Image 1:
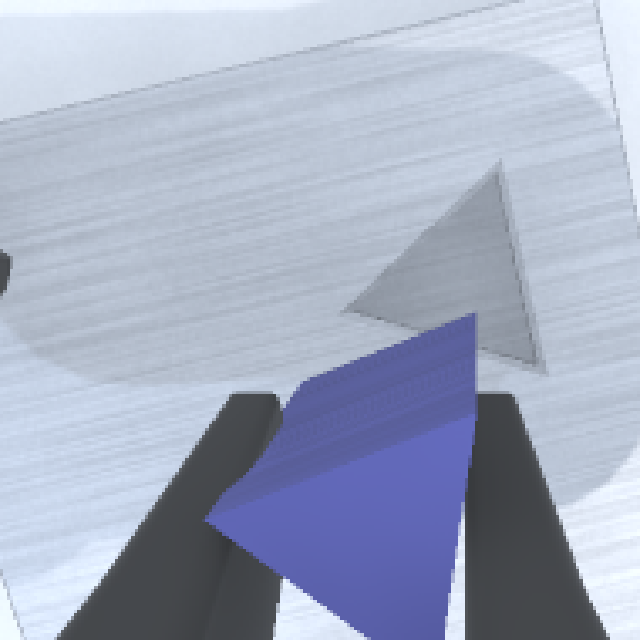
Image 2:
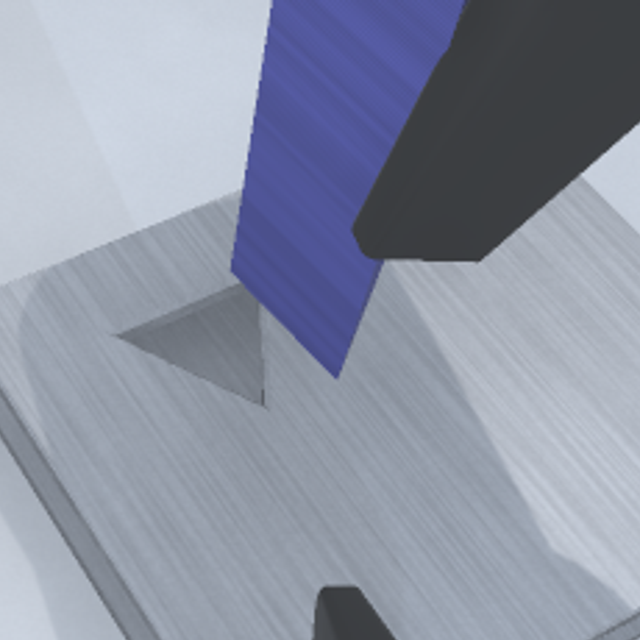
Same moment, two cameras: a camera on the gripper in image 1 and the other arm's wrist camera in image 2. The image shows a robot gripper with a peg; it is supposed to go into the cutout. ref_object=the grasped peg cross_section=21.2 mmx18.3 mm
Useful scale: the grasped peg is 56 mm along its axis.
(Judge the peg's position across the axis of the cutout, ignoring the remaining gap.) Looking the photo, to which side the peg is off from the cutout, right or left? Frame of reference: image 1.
Left
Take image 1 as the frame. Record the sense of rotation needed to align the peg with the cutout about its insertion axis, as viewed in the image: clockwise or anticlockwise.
anticlockwise
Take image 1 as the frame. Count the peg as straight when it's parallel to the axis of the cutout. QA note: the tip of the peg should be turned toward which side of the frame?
Left
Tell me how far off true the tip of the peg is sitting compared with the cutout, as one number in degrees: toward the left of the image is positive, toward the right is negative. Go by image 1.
-5°
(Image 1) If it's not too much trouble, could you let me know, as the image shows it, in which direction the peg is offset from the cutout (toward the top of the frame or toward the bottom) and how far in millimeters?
Toward the bottom of the frame, 11.3 mm
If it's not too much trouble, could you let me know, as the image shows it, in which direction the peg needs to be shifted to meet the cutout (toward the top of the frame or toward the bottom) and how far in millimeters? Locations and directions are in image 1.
Toward the top of the frame, 11.3 mm
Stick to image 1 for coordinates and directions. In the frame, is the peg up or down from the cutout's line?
It's down from the line in the frame.
